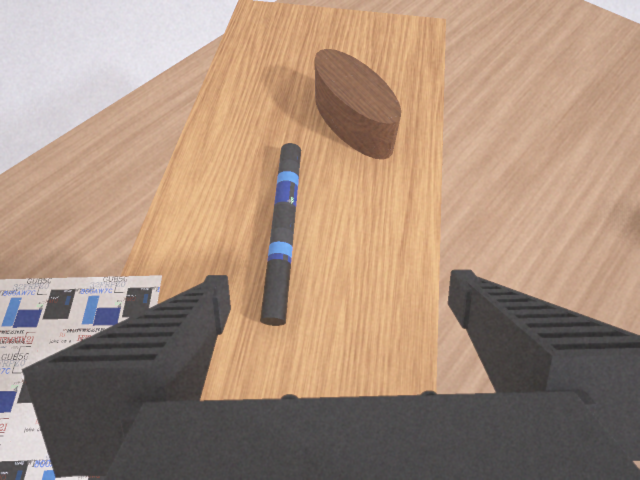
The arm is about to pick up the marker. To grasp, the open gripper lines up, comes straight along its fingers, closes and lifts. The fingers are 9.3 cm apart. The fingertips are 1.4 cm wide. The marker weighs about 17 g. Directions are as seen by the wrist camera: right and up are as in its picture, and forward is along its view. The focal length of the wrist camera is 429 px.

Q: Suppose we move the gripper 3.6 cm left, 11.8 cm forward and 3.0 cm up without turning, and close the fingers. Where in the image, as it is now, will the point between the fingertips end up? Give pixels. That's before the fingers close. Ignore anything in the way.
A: (280, 227)

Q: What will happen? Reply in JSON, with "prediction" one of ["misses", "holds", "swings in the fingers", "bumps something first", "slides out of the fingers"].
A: {"prediction": "holds"}
